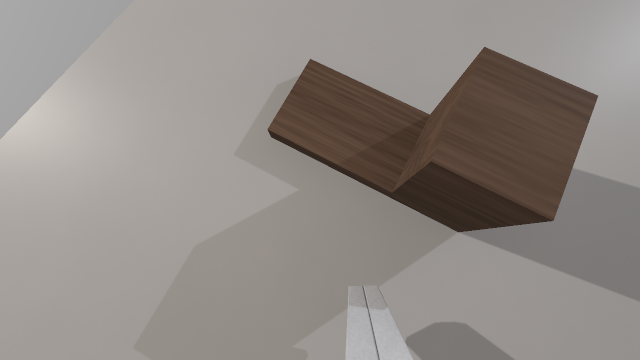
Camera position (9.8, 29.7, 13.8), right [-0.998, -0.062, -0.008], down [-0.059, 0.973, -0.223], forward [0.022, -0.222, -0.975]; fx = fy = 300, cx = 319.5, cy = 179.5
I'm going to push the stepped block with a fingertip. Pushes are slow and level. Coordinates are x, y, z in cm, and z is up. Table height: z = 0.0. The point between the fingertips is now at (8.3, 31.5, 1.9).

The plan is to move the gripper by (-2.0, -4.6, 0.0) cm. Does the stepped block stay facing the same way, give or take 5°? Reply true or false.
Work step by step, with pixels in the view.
The push goes from (362, 301) to (414, 185).
In the view, it goes mostly up.
The center of mass is at (435, 148). Projected to the push's height, it's at (431, 152).
The push's line passes through the center of mass.
Pushing up, through the center of mass, slides it with almost no turn.
Answer: true

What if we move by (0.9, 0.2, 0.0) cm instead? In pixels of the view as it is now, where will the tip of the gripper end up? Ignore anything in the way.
(336, 304)

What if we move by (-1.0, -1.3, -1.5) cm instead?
(381, 265)

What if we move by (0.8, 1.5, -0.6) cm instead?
(337, 340)

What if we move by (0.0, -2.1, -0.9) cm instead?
(360, 245)
